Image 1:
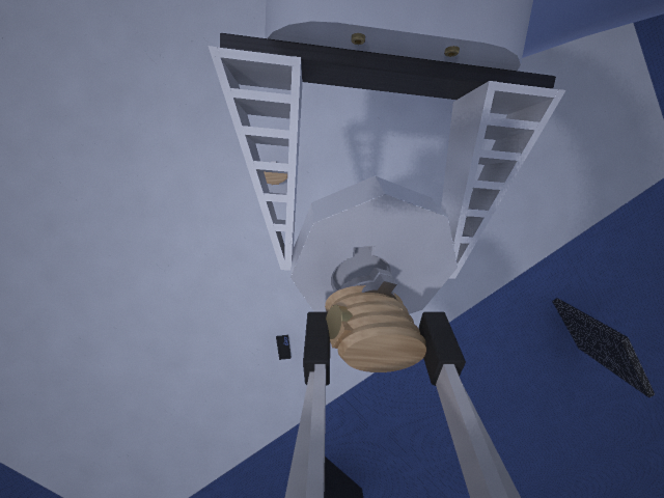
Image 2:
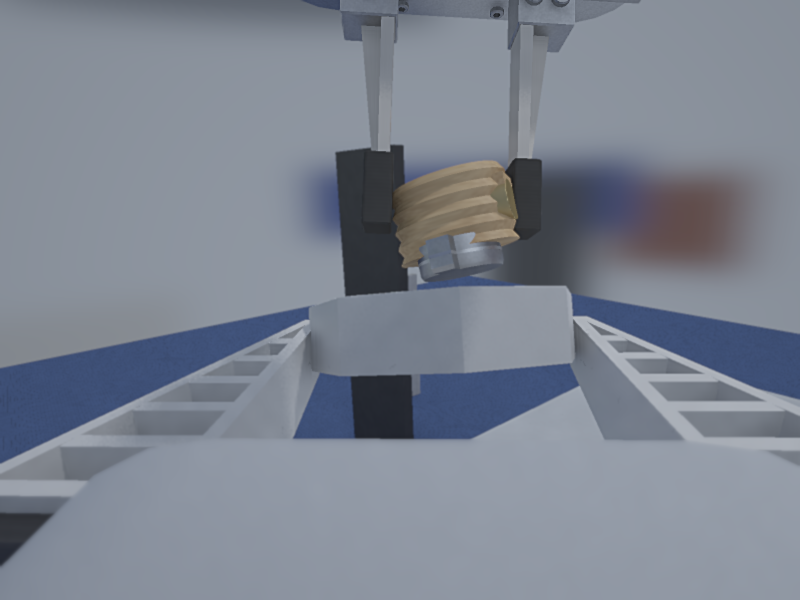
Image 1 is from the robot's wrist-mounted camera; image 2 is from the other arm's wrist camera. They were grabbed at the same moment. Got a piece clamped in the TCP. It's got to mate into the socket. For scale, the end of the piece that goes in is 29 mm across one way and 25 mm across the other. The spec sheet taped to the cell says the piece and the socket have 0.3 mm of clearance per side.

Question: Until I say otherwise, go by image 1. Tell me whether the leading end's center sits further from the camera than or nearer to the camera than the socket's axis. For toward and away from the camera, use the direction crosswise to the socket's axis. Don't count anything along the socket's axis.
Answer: further

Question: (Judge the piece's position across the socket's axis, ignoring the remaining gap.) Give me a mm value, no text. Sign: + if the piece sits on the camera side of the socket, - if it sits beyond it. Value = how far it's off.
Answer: -2.1

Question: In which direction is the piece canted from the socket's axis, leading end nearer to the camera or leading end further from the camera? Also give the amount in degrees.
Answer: nearer, 2°

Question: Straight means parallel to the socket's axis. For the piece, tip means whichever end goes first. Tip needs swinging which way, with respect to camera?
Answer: Away from the camera.

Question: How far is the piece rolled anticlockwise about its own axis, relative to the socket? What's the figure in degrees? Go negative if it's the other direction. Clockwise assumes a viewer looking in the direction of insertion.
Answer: -27
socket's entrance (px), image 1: [361, 279]
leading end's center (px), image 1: [361, 296]
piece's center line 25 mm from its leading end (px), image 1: [383, 346]
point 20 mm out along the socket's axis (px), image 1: [370, 313]
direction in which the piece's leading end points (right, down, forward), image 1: [-0.23, -0.57, 0.79]
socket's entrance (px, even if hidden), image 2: [461, 300]
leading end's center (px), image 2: [462, 273]
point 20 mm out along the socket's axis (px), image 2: [457, 232]
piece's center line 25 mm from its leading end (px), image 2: [446, 192]
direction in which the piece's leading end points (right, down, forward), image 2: [0.20, 0.98, -0.07]
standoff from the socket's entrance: 8.2 mm
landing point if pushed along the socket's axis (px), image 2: [464, 300]
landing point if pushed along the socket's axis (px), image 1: [358, 283]

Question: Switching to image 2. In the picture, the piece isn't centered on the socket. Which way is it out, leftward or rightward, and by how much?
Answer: Rightward, 1.0 mm

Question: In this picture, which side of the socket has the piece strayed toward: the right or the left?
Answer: It has strayed toward the right.
